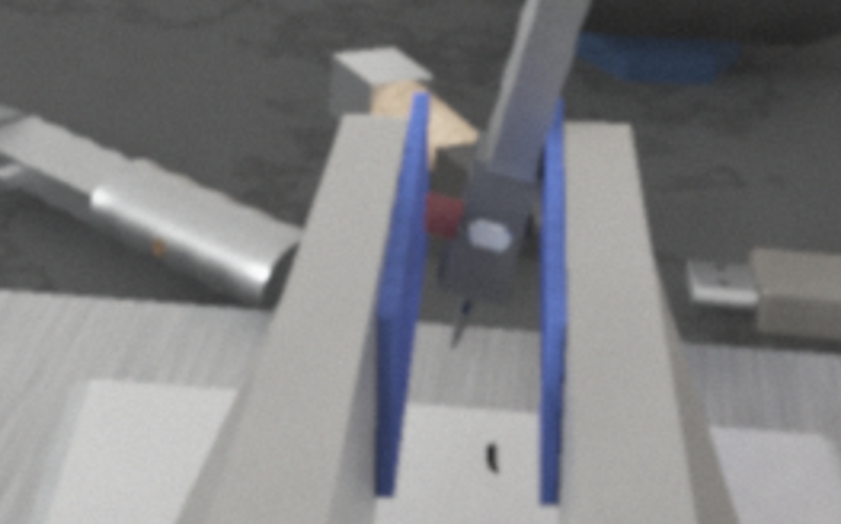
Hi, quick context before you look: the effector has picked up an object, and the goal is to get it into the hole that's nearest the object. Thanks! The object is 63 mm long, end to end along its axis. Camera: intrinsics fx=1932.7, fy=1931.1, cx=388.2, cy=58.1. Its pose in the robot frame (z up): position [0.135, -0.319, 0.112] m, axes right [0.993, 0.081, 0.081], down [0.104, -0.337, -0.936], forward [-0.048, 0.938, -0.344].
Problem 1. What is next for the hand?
Swing the object's rear end 10° left and 3° towards the camera, pivoting on its tip. Turn it 4° counterclockwise, as seen from its rear end. Move the object 4.0 mm right. Then push it straight in.

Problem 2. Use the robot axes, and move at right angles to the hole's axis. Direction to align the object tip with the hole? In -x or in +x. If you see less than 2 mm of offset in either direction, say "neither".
+x

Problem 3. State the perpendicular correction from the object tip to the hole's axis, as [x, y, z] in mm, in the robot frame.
[4.0, 0.3, 0.0]

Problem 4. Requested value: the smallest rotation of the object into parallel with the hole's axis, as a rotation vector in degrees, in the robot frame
[2, -10, 0]
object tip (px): (453, 343)
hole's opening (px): (491, 457)
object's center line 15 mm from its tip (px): (505, 170)
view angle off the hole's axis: 59°
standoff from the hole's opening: 9.9 mm
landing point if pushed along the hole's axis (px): (441, 453)
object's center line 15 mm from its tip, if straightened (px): (471, 167)
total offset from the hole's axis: 4.0 mm
